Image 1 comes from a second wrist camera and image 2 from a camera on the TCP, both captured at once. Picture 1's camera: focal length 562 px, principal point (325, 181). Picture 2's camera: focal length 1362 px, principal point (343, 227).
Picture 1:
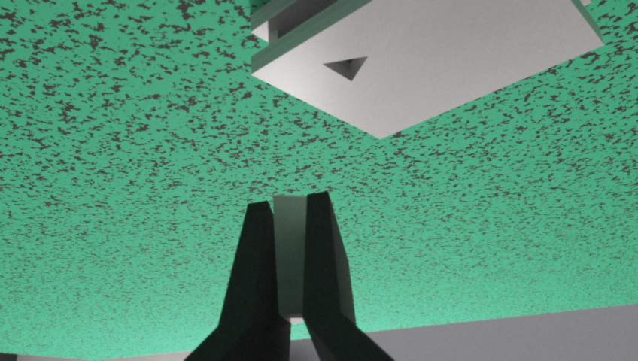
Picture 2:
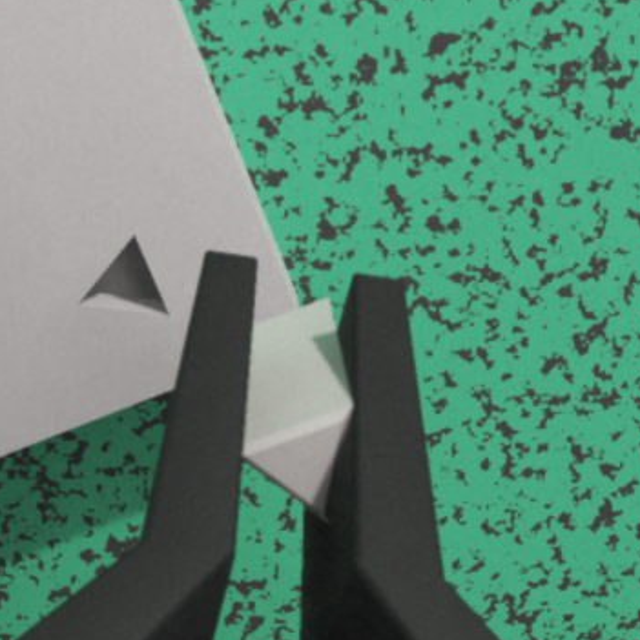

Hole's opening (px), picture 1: (347, 67)
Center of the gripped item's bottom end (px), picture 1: (291, 198)
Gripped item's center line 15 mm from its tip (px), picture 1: (296, 267)
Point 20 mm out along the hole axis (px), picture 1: (354, 150)
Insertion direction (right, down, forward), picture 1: [-0.06, -0.92, 0.38]
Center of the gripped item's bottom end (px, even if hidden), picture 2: (288, 340)
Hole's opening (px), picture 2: (127, 285)
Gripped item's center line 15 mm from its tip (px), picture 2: (296, 406)
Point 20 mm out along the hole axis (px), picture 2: (120, 349)
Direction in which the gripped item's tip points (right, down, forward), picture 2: [-0.08, -0.28, 0.96]
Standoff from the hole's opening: 26.6 mm
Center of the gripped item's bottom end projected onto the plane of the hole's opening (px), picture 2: (269, 257)
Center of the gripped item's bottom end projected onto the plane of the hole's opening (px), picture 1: (287, 90)
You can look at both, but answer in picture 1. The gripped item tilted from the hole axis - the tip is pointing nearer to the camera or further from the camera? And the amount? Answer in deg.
1 deg further
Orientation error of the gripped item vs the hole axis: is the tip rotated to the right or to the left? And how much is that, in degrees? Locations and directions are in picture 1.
2 deg left
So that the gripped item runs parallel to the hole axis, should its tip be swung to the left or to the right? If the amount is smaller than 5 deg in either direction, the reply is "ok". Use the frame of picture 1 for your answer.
ok
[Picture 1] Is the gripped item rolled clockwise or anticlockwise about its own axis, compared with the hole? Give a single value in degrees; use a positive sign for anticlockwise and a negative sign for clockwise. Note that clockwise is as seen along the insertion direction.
-31
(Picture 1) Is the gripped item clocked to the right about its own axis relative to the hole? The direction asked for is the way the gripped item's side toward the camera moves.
Yes
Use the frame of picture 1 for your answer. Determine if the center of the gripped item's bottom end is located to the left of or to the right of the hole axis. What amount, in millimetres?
13.7 mm left
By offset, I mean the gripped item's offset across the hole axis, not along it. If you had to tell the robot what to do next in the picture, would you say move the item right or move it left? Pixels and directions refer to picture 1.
I'd say move it right.
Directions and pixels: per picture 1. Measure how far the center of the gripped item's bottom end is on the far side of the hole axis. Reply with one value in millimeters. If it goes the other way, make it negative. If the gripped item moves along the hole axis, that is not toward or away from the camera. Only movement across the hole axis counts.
8.0
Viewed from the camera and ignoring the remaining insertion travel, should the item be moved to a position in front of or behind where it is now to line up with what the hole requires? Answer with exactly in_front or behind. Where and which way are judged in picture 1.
in_front
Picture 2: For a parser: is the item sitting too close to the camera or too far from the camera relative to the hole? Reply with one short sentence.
It is too close to the camera.
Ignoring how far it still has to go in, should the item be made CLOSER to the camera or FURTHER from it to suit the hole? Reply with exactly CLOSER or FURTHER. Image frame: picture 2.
FURTHER
